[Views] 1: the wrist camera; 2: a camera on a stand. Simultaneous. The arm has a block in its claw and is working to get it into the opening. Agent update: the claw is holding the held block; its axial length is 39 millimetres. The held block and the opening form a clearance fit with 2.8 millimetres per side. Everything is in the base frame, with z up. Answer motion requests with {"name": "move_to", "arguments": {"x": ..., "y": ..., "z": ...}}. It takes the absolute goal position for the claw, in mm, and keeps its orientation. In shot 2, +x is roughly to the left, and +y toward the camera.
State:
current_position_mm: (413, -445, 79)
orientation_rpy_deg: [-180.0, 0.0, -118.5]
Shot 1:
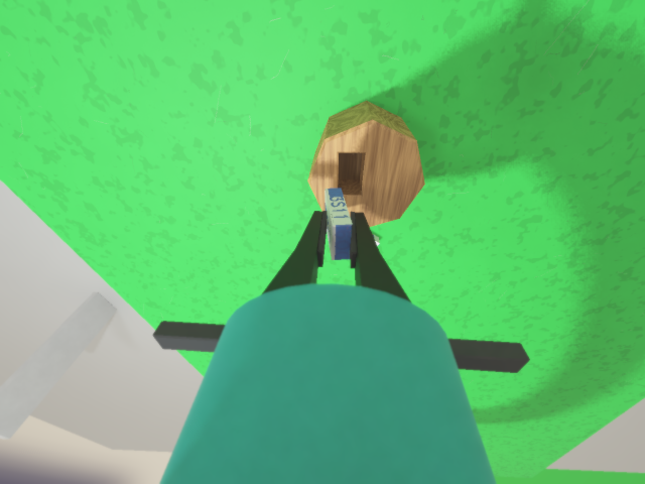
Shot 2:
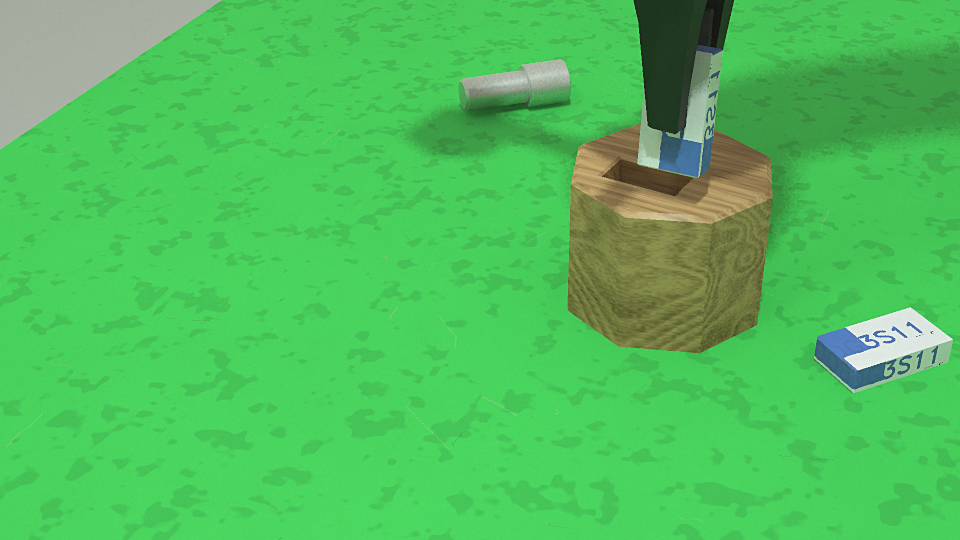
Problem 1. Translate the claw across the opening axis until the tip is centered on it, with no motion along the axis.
{"name": "move_to", "arguments": {"x": 420, "y": -460, "z": 79}}

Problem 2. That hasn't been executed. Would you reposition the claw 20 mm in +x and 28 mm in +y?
{"name": "move_to", "arguments": {"x": 433, "y": -417, "z": 79}}
